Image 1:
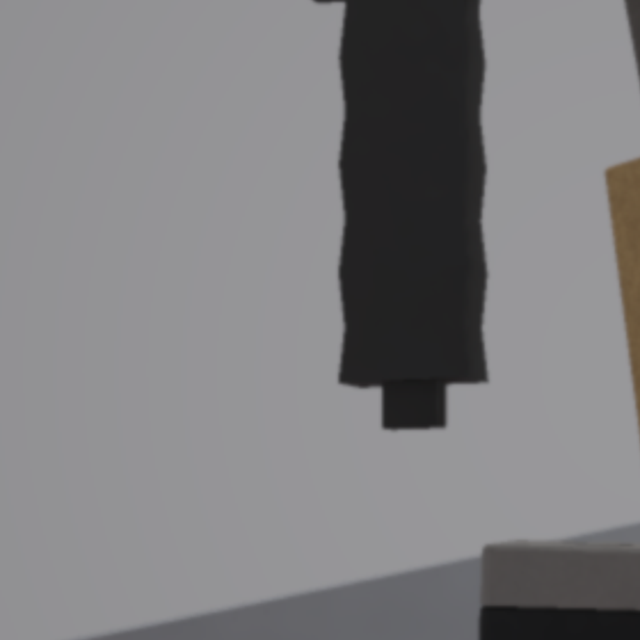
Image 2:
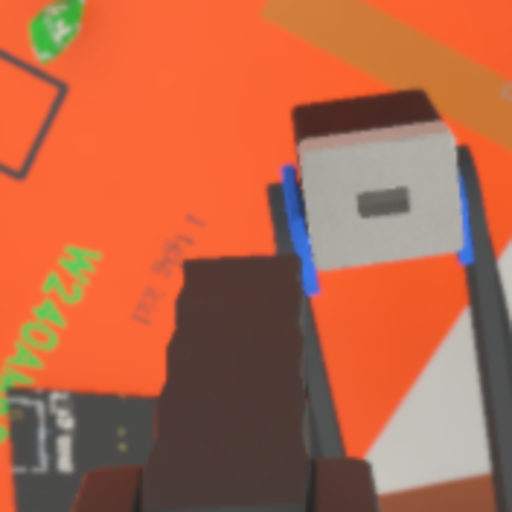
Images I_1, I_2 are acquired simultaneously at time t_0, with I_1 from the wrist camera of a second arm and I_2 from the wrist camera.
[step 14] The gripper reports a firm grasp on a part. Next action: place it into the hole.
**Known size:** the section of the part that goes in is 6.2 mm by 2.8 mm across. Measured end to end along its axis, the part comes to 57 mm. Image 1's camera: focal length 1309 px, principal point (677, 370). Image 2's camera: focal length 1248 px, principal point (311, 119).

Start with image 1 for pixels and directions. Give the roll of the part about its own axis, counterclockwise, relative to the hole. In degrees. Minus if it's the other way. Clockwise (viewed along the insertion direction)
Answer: -5
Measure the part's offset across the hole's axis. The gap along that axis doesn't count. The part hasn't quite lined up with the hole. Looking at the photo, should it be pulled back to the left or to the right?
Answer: It should be pulled back to the right.
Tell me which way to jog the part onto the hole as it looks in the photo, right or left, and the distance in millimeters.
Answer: Right, 19.3 millimeters
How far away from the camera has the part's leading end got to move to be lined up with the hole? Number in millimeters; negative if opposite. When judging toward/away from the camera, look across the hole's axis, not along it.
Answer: -2.8
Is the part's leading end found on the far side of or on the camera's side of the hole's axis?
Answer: far side
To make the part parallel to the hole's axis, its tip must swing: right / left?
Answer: left
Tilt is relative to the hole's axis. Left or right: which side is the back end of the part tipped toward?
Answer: Left
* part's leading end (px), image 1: (414, 428)
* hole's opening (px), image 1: (597, 544)
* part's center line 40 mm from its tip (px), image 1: (413, 57)
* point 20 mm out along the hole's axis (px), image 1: (603, 352)
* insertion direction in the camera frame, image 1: [-0.02, 0.99, -0.10]
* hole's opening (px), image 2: (384, 203)
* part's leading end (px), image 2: (244, 265)
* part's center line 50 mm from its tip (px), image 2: (228, 489)
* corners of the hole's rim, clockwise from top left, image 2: (356, 194), (408, 187), (411, 212), (359, 219)
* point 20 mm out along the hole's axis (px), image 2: (405, 261)
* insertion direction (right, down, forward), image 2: [-0.07, -0.28, 0.96]
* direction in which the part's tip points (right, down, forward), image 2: [-0.02, -0.28, 0.96]
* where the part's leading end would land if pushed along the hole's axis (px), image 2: (242, 231)
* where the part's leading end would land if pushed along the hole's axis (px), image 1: (409, 540)
